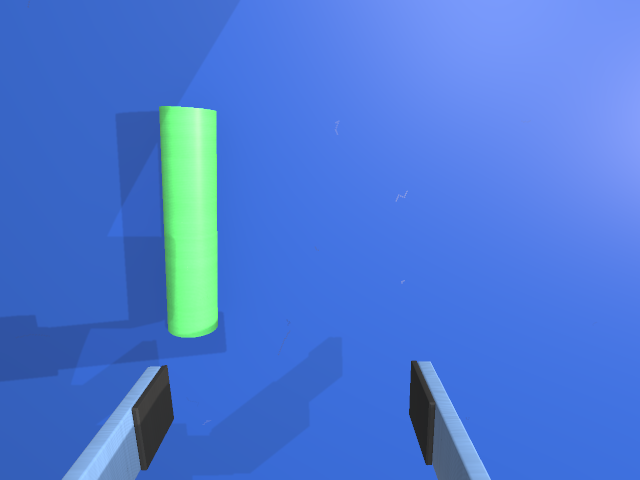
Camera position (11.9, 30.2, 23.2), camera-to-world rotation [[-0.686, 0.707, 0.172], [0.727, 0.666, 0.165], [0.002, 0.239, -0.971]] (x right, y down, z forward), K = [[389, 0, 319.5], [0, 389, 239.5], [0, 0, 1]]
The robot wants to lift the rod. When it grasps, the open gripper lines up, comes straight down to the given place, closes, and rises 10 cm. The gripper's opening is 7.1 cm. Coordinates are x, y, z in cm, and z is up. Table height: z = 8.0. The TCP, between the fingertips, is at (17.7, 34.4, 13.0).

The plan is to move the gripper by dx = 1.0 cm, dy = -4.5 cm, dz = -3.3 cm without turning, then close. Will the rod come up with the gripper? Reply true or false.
false

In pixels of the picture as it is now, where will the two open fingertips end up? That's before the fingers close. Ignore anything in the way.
(90, 279) and (285, 275)
